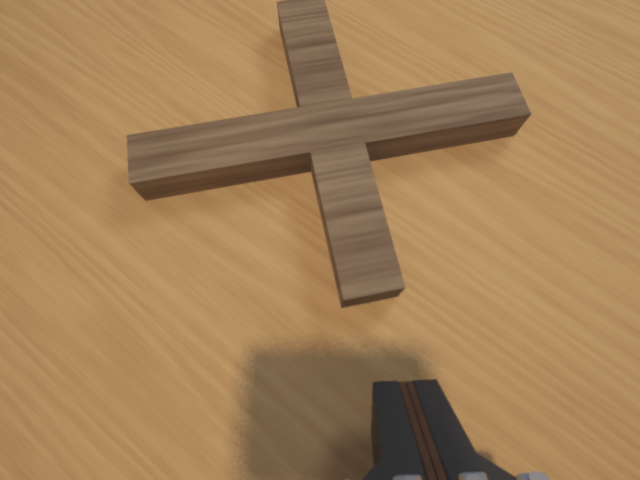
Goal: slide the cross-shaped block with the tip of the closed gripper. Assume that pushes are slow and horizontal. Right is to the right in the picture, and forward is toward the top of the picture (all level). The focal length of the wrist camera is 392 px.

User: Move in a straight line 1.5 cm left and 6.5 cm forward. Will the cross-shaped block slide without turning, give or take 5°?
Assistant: Yes

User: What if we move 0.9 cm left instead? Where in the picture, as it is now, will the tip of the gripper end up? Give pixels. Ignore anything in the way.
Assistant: (375, 407)

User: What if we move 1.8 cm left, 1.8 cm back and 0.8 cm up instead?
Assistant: (353, 474)

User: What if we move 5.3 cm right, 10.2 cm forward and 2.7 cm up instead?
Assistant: (546, 103)

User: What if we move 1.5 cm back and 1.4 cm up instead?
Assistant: (416, 465)

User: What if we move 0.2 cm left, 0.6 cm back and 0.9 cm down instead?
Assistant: (393, 424)
